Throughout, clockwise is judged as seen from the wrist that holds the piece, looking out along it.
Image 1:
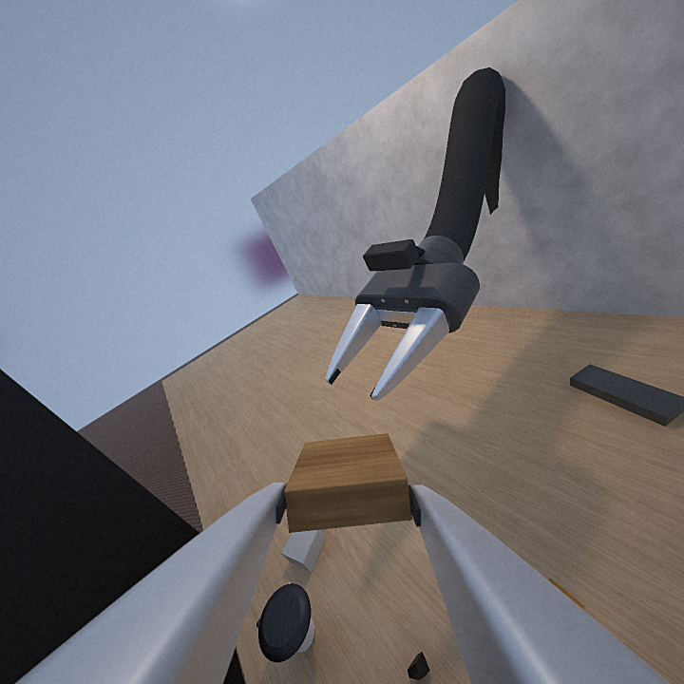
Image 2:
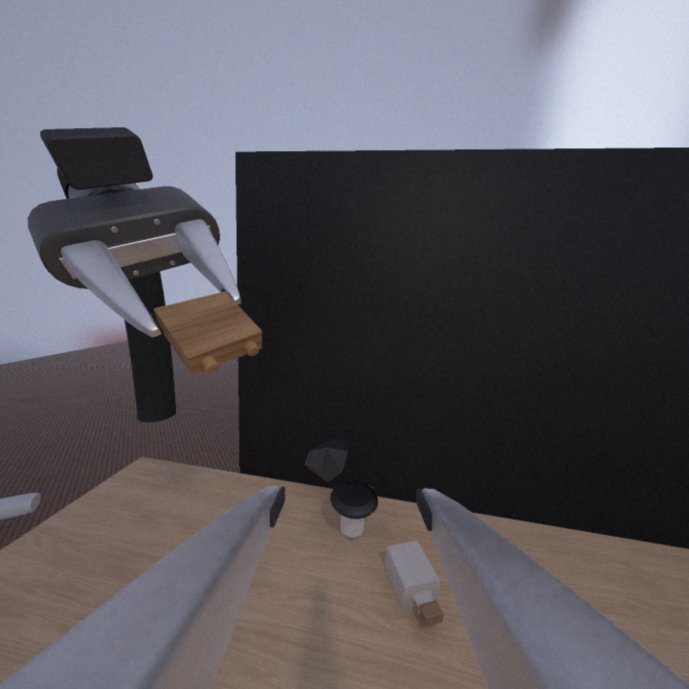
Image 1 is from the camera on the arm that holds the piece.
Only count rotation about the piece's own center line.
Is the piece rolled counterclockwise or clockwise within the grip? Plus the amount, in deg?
counterclockwise, 7 deg

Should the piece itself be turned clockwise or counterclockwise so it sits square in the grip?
clockwise
